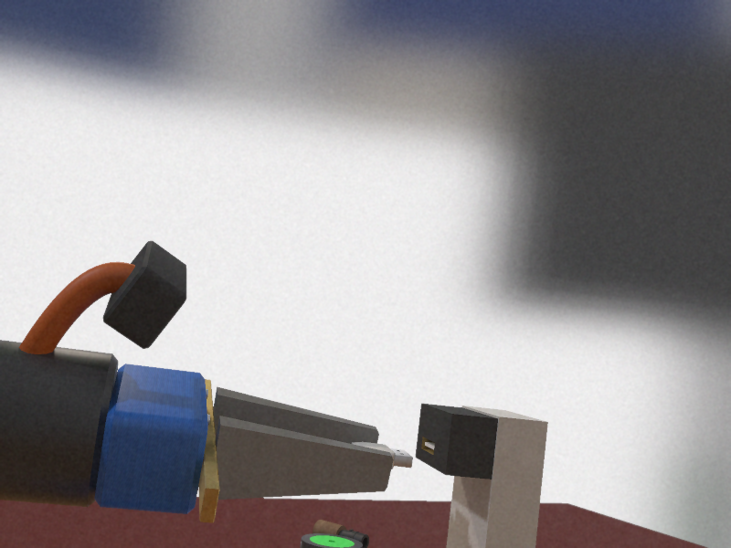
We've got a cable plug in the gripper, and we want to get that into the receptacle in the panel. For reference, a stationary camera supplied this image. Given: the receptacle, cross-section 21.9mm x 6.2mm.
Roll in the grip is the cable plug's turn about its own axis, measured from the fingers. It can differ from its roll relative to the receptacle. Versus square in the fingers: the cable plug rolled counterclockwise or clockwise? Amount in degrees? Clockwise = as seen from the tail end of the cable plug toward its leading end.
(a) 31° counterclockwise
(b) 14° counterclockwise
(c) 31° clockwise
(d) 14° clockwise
b
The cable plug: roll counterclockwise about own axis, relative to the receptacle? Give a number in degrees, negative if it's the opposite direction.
-2
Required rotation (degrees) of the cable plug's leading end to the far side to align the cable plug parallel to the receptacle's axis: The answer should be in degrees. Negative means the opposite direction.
+3
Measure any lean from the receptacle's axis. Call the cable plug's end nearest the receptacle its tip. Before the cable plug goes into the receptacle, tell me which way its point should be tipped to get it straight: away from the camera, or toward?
Away
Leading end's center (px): [408, 458]
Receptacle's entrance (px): [427, 445]
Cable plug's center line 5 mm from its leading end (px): [398, 457]
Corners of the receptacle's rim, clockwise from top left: [422, 436], [434, 442], [433, 455], [421, 448]
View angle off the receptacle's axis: 73°
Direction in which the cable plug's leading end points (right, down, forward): [0.98, 0.14, 0.14]
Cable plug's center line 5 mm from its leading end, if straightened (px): [398, 457]
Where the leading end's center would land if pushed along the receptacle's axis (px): [425, 460]
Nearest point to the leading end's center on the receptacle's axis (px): [410, 443]
